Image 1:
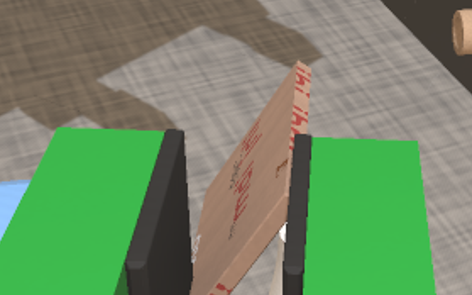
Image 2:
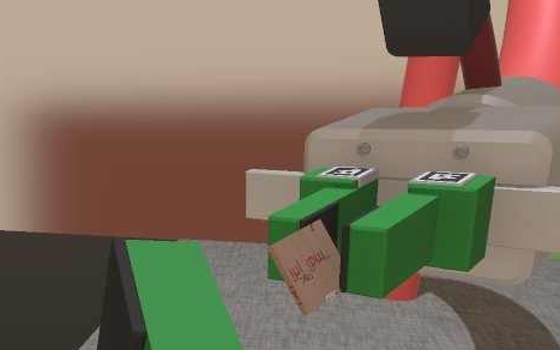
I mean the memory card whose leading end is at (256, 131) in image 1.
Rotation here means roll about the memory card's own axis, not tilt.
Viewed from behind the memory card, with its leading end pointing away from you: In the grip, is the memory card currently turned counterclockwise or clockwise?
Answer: Clockwise
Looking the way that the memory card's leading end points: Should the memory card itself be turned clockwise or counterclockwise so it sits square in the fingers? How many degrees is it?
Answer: Counterclockwise, 32 degrees
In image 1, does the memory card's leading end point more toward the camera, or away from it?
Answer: Away
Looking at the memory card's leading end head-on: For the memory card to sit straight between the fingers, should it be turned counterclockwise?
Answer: No
